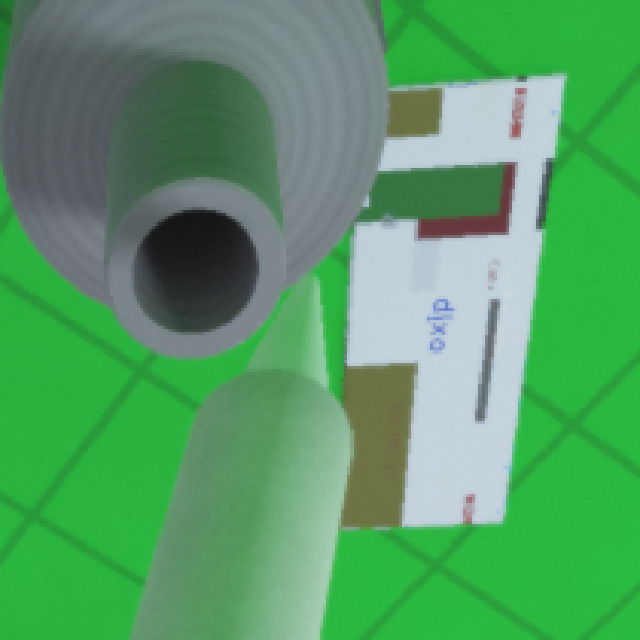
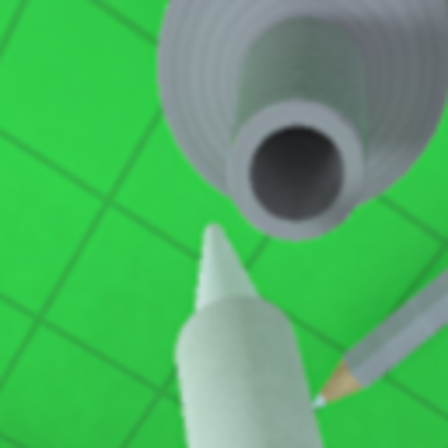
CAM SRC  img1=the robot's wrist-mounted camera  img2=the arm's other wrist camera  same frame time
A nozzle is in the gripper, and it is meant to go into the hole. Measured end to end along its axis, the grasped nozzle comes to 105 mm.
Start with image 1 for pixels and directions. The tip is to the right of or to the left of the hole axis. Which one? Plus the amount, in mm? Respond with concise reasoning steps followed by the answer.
Tip at (307, 284), hole at (195, 273)
Gap along the axis ≈ 8.9 mm
Pushed straight in, it lands at (302, 240)
Its miss has a component of 110.2 px right
Scale that way ≈ 11.1 px/mm
Offset = 110.2 / 11.1 = 9.9 mm
So: Right, 9.9 mm
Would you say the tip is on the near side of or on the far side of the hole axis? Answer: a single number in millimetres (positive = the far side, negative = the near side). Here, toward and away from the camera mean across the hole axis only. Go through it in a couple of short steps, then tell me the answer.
Image 1: tip at (307, 284), hole at (195, 273)
Image 2: tip at (213, 231), hole at (296, 174)
Let g be the gap along the axis, d the offset away from image 1's camera, and s the offset to the right in image 1
s ≈ 9.9 mm
In image 1 it looks 1.8 mm out along the axis: 0.42 g + 0.91 d - 0.06 s = 1.8
In image 2 it looks 6.7 mm out along the axis: 0.39 g - 0.9 d + 0.19 s = 6.7
Solving: g = 8.9 mm, d = -1.5 mm
So: -1.5
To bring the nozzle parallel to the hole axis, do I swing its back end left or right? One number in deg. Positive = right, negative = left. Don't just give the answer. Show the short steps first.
Tip at (307, 284)
50 mm back along its center line: (233, 603)
If it were straight, that would be at (345, 611)
The difference has a component of 111.7 px left
At about 14.49 px/mm, that's 111.7 / 14.49 = 7.7 mm
Its back end leans asin(7.7 / 50) = 9° that way, so its tip points right
So: +9
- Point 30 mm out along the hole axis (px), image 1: (199, 438)
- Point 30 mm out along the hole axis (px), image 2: (288, 294)
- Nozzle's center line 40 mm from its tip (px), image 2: (248, 413)
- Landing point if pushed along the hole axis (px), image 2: (218, 198)
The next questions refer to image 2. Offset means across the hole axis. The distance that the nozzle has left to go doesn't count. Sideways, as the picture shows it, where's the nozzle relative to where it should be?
Too far left
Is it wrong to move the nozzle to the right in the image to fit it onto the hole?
No
